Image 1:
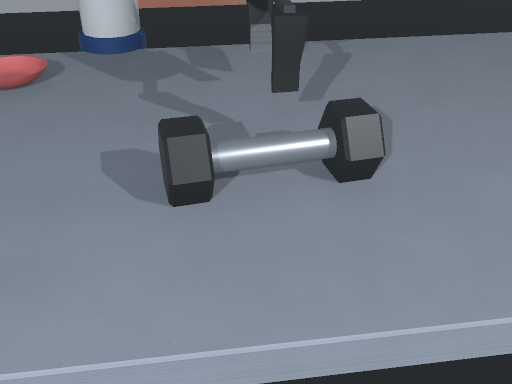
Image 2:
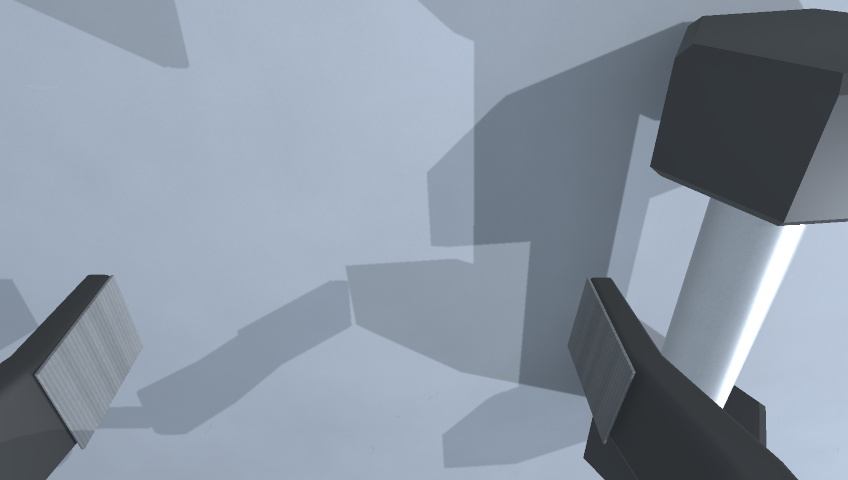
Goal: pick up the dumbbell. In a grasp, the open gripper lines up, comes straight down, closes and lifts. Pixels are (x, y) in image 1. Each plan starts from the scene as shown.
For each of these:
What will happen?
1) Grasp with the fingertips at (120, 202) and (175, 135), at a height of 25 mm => It slips out as the fingers close.
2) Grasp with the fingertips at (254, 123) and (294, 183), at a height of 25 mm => It's held firmly, and lifts cleanly.
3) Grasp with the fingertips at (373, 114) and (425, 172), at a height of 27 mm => The fingers miss it, and close on air.
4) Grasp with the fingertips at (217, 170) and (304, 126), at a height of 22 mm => A finger hits the dumbbell on the way in.
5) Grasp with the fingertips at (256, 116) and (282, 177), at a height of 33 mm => It slips out of the fingers as they lift.
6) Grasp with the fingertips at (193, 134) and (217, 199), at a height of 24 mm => It swings in the fingers, since they grip too far from its center of mass.
